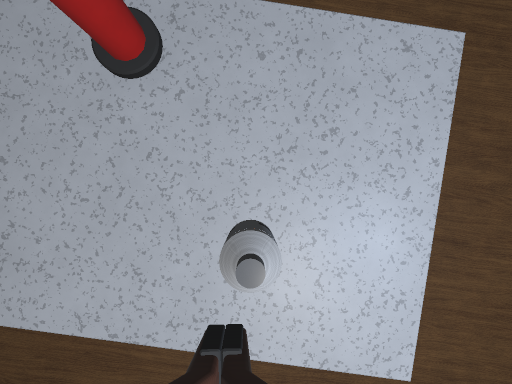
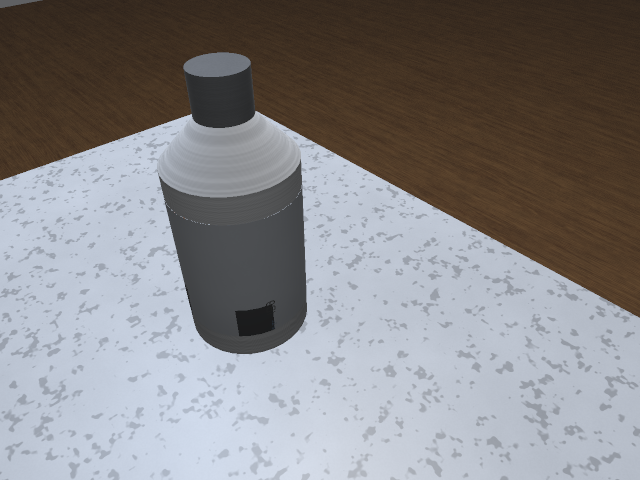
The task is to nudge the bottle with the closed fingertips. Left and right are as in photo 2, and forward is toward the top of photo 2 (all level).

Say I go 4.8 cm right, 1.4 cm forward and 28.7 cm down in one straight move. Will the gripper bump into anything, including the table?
Yes
